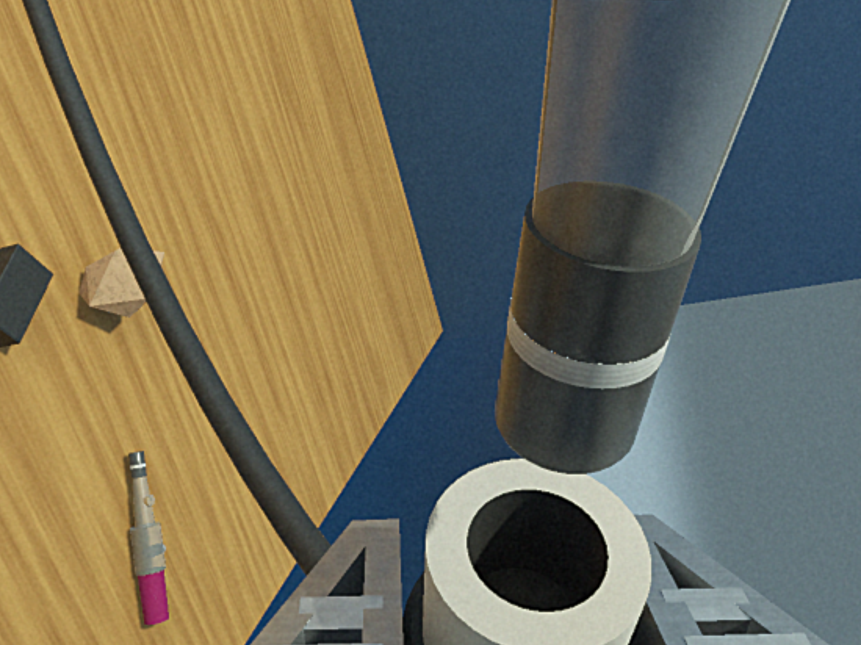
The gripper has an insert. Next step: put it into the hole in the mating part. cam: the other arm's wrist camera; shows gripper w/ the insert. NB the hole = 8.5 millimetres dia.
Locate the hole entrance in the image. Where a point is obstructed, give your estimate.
(536, 546)

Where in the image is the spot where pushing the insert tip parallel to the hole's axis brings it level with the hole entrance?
(541, 525)

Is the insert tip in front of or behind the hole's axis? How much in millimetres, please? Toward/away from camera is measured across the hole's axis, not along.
2 mm behind

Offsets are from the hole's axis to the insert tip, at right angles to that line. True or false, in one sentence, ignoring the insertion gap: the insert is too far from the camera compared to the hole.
True, it is too far from the camera.

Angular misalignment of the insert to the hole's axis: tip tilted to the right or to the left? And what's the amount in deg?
1 degree left

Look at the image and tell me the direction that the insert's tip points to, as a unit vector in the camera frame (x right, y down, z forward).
[-0.03, 0.77, 0.64]

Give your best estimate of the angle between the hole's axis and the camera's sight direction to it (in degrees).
34

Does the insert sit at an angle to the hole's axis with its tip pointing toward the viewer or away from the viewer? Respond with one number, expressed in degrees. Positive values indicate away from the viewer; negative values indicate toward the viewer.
-2

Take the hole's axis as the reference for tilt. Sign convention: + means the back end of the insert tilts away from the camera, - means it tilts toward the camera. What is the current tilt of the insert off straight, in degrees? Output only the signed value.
+2

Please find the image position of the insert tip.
(563, 423)

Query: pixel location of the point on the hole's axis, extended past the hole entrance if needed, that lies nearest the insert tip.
(558, 444)

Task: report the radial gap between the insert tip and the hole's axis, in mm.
2
